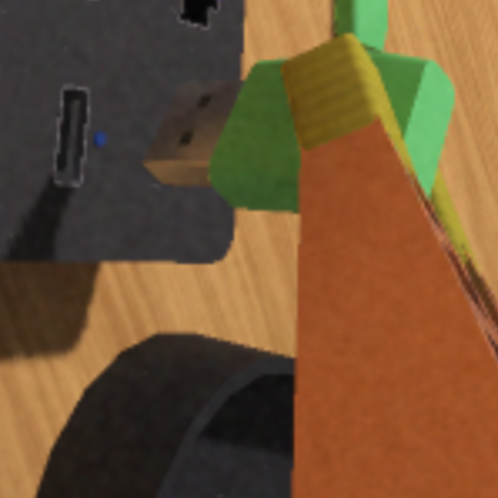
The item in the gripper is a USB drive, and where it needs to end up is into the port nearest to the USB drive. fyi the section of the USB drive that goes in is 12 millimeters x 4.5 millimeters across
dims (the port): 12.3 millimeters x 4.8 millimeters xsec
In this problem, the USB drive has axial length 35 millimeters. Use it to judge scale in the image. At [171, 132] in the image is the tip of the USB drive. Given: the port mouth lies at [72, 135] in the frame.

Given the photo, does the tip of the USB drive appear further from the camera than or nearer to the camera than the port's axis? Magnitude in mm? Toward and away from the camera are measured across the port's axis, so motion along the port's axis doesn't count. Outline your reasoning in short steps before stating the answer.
Tip at [171, 132], port at [72, 135]
Gap along the axis ≈ 17.6 mm
Pushed straight in, it lands at [72, 126]
Its miss has a component of 0.1 px further from the camera
Scale that way ≈ 5.26 px/mm
Offset = 0.1 / 5.26 = 0.0 mm
So: 0.0 mm

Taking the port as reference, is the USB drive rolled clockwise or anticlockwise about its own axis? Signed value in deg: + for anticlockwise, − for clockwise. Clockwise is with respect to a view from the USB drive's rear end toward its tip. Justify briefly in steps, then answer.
Across its tip, its midline runs from [151, 174] to [190, 93]
Matched to the port, that would run from [169, 183] to [173, 83]
So it's rolled about 31° clockwise
So: -31

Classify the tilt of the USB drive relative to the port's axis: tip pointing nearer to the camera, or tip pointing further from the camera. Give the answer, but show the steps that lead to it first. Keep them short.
Tip at [171, 132]
30 mm back along its center line: [385, 131]
If it were straight, that would be at [399, 145]
The difference has a component of 11.9 px nearer to the camera
At about 4.8 px/mm, that's 11.9 / 4.8 = 2.5 mm
Its rear end leans asin(2.5 / 30) = 5° that way, so its tip points further from the camera
So: further

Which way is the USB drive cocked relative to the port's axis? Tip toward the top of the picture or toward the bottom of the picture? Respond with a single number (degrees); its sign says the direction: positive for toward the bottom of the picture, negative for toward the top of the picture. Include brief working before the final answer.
Tip at [171, 132]
30 mm back along its center line: [385, 131]
If it were straight, that would be at [399, 145]
The difference has a component of 13.7 px toward the top of the picture
At about 10.33 px/mm, that's 13.7 / 10.33 = 1.3 mm
Its rear end leans asin(1.3 / 30) = 2° that way, so its tip points toward the bottom of the picture
So: 2

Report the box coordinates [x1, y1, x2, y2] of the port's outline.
[54, 87, 88, 183]

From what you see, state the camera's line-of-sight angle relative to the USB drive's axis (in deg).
45°

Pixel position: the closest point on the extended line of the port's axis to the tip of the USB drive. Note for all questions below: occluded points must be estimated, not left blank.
[171, 142]
